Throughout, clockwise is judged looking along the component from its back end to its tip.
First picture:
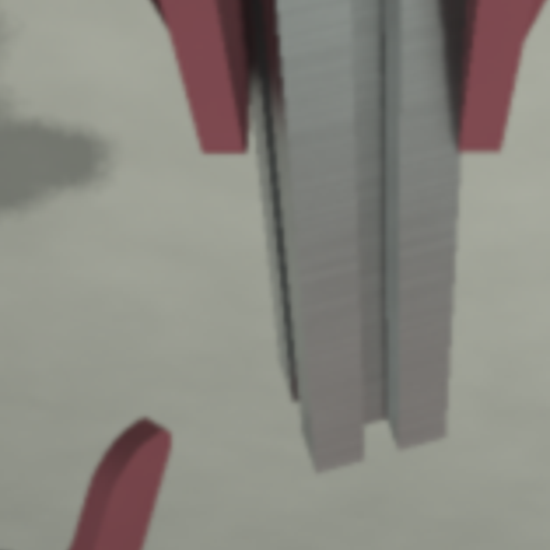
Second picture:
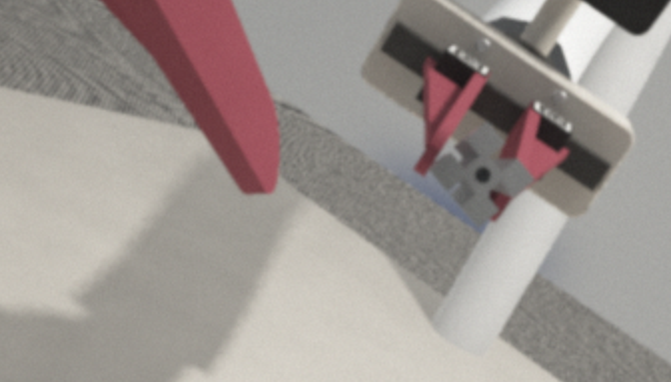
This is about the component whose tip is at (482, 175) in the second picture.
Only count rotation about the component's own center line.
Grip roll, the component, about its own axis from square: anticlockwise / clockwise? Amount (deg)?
Anticlockwise, 17°

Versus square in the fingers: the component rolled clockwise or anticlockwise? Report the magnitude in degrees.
Anticlockwise, 17°
